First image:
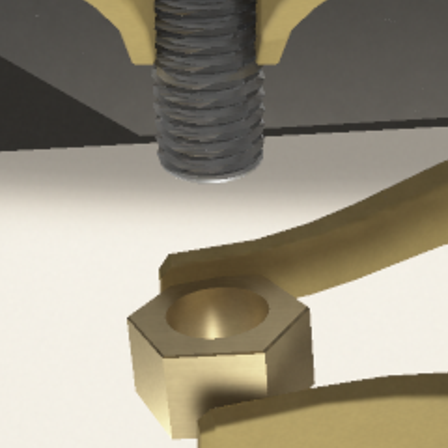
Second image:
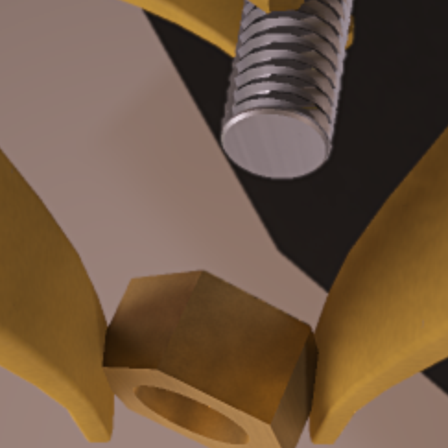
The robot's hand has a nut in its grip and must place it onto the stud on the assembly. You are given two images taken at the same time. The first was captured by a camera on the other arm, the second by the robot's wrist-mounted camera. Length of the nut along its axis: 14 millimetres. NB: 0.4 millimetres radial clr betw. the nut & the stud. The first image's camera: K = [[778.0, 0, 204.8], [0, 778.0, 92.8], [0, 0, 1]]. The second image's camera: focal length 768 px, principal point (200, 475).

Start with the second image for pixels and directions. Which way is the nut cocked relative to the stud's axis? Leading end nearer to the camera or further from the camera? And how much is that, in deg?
0°
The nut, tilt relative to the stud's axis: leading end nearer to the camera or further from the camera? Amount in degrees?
0°
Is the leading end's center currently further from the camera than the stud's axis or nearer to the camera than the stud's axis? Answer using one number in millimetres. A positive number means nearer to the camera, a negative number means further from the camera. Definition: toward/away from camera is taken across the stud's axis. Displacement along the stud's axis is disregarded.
-0.4
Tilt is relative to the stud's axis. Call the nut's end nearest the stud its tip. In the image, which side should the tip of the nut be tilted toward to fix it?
Left
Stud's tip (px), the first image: (211, 157)
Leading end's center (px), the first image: (217, 311)
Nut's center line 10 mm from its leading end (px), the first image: (222, 367)
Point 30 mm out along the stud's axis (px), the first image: (216, 315)
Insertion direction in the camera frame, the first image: [-0.03, -0.90, -0.43]
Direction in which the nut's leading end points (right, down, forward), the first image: [-0.09, -0.97, -0.21]
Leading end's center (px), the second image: (231, 327)
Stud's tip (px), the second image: (274, 148)
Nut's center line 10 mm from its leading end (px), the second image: (202, 392)
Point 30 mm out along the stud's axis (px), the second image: (242, 346)
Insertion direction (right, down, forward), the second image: [0.16, -0.97, 0.19]
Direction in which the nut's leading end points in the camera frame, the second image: [0.40, -0.90, 0.17]
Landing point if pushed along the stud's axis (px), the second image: (261, 147)
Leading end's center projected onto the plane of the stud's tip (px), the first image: (212, 164)
